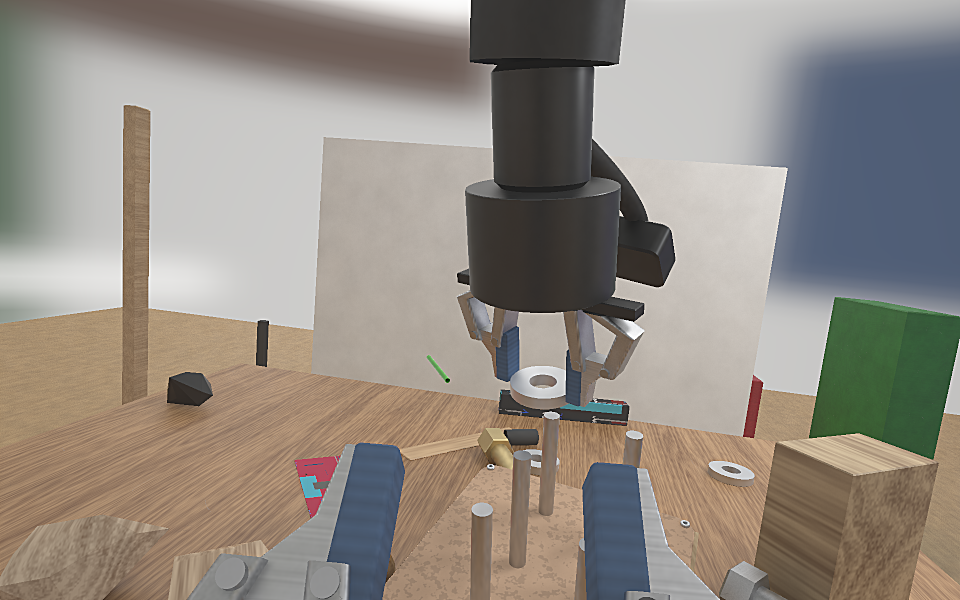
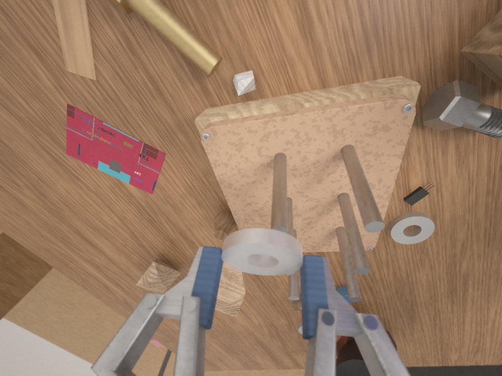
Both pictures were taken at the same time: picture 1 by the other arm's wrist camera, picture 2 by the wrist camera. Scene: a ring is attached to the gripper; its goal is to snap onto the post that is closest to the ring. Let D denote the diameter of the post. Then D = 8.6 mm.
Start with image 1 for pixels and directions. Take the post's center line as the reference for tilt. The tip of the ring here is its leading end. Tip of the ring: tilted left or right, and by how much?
Right by 3°
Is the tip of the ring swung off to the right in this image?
Yes.
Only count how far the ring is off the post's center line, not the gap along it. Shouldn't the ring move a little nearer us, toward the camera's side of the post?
Yes
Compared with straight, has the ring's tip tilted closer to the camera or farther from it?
Farther from the camera.
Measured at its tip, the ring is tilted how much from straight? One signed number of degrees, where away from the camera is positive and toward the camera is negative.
+5°
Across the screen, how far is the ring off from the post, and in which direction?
6 mm to the left
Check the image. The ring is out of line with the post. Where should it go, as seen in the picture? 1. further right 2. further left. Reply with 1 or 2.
1
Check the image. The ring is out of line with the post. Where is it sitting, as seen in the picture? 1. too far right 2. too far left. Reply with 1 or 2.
2
